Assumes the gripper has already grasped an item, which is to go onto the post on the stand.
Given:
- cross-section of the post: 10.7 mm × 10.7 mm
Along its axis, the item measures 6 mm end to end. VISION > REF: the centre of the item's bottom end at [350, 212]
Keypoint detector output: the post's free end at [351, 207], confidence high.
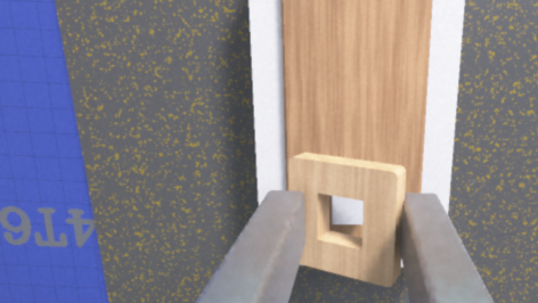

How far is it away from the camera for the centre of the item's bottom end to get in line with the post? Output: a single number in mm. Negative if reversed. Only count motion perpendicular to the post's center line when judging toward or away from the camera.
2.1

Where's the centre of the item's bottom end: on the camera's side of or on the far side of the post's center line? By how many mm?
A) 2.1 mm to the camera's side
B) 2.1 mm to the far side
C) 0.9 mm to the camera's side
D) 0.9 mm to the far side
A

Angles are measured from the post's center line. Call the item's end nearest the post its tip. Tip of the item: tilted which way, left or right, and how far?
25° to the right

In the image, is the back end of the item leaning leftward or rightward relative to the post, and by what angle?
Leftward, 25°

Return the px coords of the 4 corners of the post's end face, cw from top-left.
[332, 189], [370, 190], [369, 224], [332, 224]

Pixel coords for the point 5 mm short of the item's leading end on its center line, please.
[341, 219]

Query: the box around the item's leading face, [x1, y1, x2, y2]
[302, 151, 406, 276]

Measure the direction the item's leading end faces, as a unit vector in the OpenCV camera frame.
[0.41, -0.20, 0.89]

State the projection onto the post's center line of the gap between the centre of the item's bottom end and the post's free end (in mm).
9.1 mm

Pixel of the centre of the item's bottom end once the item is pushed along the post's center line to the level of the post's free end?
[351, 200]
